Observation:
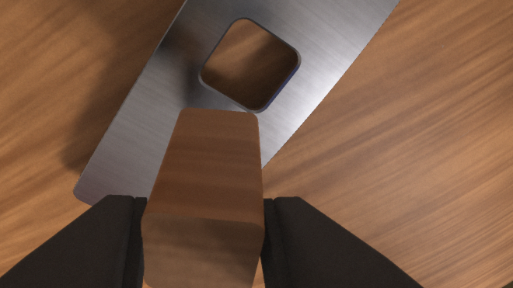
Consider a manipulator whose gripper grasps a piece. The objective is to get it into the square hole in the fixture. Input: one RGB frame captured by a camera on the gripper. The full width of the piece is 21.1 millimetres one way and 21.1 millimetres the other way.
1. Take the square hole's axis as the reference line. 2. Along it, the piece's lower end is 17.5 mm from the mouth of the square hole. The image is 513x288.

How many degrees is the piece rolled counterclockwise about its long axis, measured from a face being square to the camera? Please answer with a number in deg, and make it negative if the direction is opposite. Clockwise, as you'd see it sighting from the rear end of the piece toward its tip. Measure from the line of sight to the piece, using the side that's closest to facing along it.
3

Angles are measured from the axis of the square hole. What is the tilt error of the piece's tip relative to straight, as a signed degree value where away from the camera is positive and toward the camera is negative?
+5°

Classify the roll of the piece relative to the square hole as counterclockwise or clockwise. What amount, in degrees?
Counterclockwise, 31°

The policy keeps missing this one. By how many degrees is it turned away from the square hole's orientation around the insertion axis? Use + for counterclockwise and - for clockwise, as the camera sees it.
31°

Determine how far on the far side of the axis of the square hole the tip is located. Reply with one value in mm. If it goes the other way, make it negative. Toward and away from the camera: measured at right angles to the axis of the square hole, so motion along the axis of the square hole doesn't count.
12.7

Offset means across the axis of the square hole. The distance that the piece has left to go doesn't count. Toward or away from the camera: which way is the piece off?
Away from the camera

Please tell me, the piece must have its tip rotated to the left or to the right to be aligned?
To the left.

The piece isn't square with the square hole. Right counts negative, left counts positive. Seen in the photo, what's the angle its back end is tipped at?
5°

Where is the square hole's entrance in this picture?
[250, 68]

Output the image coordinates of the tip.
[216, 144]

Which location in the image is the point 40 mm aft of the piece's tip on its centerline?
[200, 251]

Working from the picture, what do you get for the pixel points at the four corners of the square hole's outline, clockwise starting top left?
[240, 14], [304, 57], [258, 115], [195, 79]

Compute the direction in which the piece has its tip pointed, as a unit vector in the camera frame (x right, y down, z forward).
[0.19, -0.46, 0.87]

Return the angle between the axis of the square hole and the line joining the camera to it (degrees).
24°

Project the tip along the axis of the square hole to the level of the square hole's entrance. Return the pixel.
[213, 113]
